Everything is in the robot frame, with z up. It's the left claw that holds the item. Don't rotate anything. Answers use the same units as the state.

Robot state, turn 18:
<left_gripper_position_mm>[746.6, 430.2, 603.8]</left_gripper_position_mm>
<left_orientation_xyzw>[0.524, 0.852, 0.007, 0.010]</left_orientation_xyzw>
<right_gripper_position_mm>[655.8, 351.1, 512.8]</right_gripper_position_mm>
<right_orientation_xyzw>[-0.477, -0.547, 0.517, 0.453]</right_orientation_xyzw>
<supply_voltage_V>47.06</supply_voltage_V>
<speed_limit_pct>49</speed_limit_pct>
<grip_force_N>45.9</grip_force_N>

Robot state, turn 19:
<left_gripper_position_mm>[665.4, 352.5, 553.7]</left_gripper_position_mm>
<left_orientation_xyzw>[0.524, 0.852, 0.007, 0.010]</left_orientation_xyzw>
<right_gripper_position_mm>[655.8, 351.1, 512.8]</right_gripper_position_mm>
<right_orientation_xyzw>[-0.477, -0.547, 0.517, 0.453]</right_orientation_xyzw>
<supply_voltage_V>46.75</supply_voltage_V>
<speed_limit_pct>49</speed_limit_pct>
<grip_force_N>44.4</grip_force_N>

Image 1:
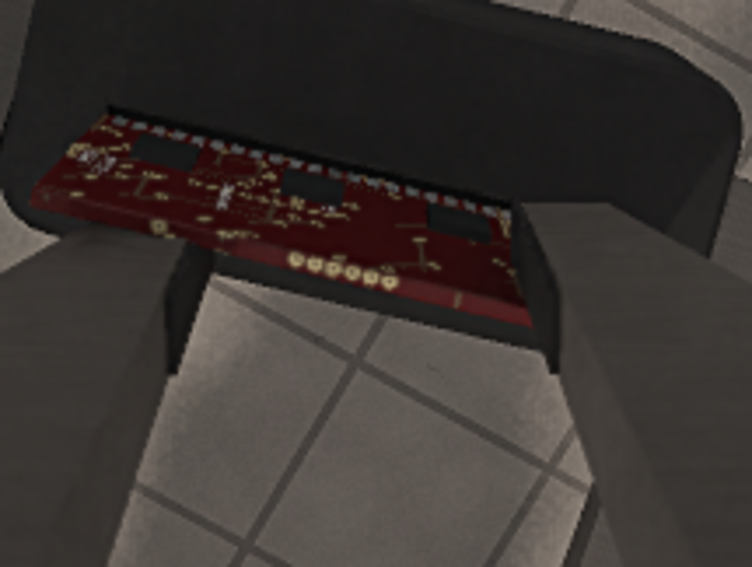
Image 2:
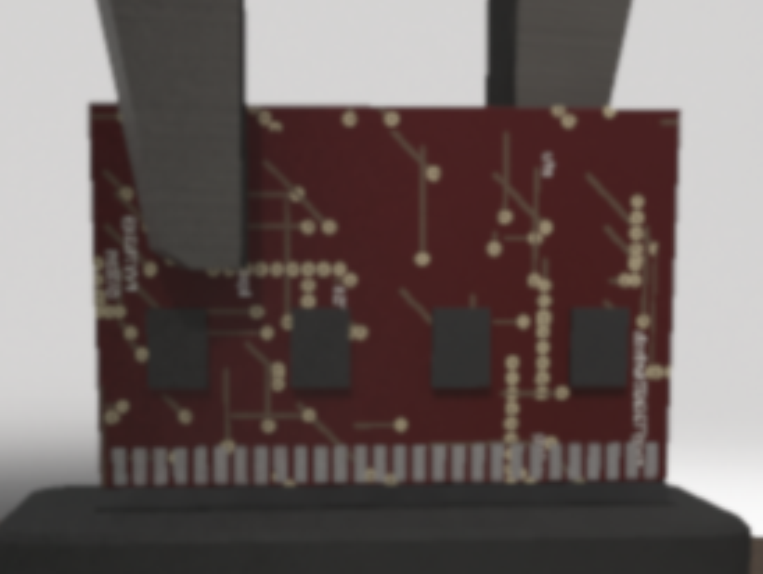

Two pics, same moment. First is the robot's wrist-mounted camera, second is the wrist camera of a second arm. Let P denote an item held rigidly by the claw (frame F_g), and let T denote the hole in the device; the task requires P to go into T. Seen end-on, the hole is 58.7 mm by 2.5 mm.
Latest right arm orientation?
[-0.477, -0.547, 0.517, 0.453]
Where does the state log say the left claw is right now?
[665.4, 352.5, 553.7]
